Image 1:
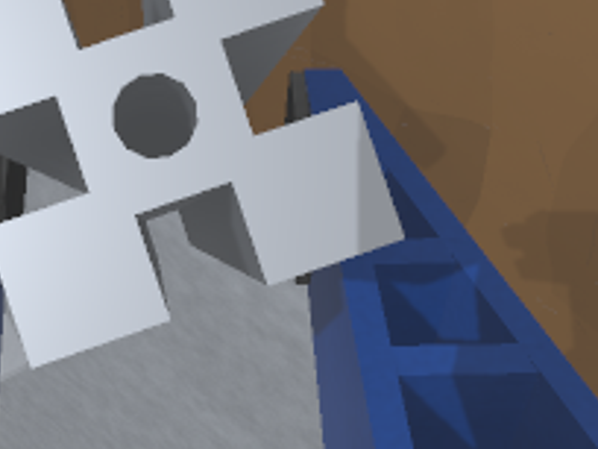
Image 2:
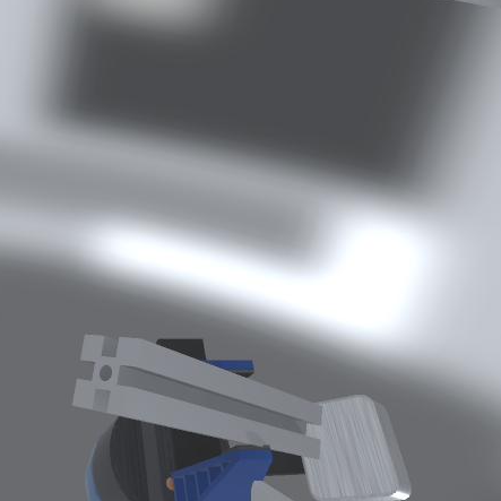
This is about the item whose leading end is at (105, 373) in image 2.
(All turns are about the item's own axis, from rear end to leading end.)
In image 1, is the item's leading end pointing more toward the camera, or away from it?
away
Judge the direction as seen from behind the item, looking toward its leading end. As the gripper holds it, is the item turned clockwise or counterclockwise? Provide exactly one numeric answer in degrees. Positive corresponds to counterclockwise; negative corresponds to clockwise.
18
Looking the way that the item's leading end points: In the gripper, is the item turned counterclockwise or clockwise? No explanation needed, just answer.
counterclockwise
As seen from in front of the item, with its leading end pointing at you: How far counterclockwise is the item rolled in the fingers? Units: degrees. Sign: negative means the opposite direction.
-18
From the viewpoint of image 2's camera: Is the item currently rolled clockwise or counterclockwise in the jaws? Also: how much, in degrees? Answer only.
clockwise, 18°
